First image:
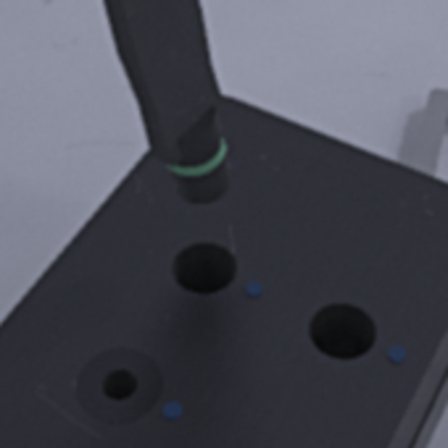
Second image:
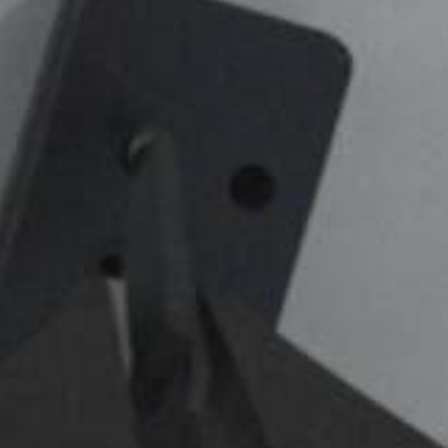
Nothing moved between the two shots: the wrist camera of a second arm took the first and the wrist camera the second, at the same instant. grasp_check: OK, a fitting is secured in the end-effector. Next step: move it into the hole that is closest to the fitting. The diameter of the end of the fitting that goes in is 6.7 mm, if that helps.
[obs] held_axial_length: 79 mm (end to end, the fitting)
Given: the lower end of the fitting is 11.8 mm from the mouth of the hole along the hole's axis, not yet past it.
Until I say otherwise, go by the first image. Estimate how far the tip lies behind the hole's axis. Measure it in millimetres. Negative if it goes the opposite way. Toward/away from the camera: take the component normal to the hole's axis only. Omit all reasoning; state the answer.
3.1
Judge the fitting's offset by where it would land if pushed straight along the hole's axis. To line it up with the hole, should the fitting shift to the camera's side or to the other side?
the camera's side
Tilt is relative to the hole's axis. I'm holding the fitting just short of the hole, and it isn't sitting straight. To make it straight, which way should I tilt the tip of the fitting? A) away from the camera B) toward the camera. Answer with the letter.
B
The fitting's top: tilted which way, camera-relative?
Toward the camera.
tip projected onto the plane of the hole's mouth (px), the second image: (139,137)
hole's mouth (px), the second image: (144,156)
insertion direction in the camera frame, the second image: [-0.07, -0.01, 1.00]
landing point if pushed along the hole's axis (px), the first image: (204,246)
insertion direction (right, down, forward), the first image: [-0.03, 0.70, 0.71]
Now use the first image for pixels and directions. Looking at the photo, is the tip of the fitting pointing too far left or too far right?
It's pointing too far right.
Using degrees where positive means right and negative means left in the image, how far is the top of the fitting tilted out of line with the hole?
-10°
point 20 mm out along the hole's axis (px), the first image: (202,153)
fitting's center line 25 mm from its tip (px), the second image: (152,197)
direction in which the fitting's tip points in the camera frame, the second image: [0.08, -0.10, 0.99]
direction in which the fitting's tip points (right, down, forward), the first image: [0.13, 0.66, 0.74]
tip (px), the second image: (151,149)
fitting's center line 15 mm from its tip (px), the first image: (178,94)
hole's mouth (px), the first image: (204,267)
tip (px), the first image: (203,182)
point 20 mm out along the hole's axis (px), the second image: (165,180)
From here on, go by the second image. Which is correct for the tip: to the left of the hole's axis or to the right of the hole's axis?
left
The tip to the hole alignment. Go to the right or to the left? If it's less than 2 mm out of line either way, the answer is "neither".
neither
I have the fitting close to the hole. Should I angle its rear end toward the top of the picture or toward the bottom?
Top
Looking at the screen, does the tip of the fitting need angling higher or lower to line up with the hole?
Lower
